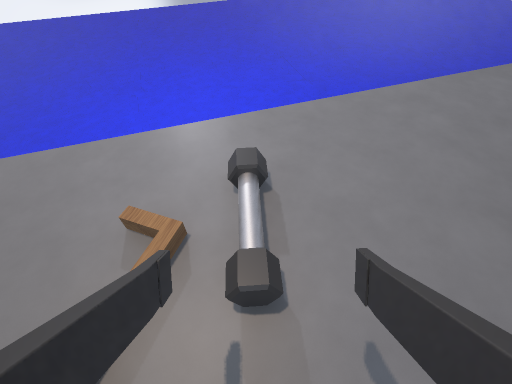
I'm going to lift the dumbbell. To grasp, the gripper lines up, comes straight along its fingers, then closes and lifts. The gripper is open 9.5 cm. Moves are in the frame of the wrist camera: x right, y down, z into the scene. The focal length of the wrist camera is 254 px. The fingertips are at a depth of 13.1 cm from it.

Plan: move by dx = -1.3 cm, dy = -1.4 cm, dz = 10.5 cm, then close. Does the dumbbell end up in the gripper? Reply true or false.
false

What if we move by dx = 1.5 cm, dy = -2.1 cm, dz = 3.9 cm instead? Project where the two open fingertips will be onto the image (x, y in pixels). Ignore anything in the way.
[213, 221] and [355, 219]

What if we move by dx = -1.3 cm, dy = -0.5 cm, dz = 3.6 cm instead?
[169, 246] and [313, 245]

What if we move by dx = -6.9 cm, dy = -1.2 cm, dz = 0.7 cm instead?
[49, 245] and [221, 243]
